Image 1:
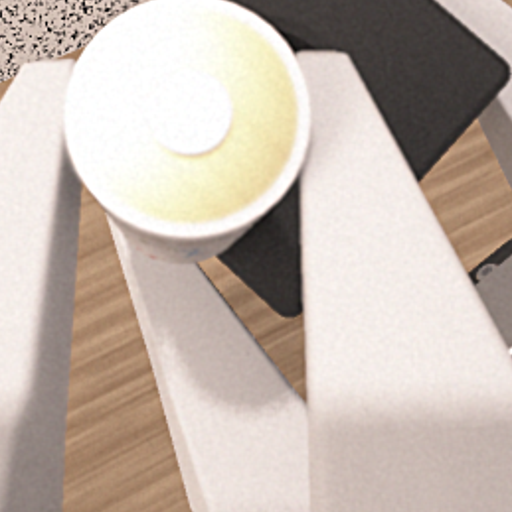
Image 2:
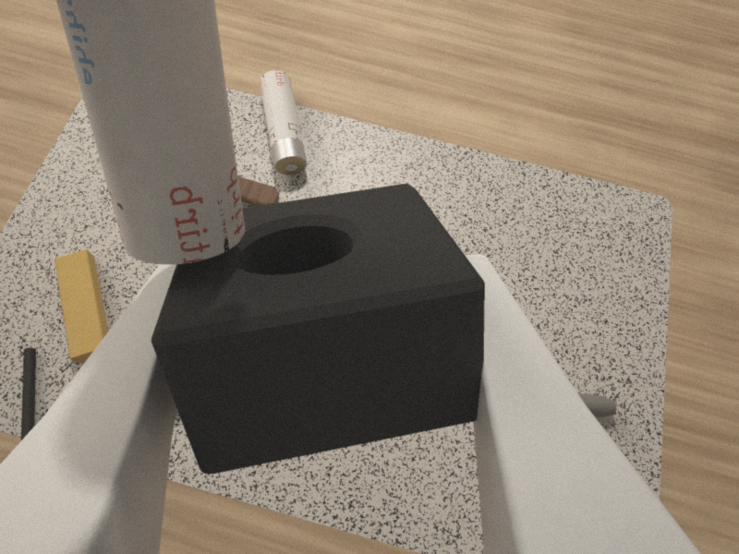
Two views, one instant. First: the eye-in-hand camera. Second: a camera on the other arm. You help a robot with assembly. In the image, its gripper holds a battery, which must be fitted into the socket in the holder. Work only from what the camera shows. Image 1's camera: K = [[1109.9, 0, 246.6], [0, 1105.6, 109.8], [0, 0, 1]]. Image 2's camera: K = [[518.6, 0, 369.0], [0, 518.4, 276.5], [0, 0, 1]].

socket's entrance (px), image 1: [265, 98]
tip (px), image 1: [181, 192]
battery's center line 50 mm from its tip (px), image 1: [185, 145]
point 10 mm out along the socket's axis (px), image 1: [264, 88]
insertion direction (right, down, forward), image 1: [0.04, 0.13, 0.99]
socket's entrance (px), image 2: [294, 241]
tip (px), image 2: [186, 237]
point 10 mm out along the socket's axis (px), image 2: [285, 191]
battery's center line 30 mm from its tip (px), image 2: [151, 60]
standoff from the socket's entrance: 5 mm
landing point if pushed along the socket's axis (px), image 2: [193, 259]
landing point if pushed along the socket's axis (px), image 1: [184, 194]
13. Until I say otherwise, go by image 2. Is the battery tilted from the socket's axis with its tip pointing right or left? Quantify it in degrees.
left, 5°
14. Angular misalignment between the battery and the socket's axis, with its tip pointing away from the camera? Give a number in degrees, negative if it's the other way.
4
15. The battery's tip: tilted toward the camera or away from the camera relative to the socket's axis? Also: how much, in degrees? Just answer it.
away, 4°
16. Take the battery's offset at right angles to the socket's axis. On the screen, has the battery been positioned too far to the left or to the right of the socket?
It has been positioned too far to the left.
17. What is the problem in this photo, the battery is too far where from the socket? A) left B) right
A
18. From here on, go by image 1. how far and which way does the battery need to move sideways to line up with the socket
12 mm right
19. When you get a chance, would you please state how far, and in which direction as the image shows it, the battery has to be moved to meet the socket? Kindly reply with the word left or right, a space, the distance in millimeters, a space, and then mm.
right 12 mm
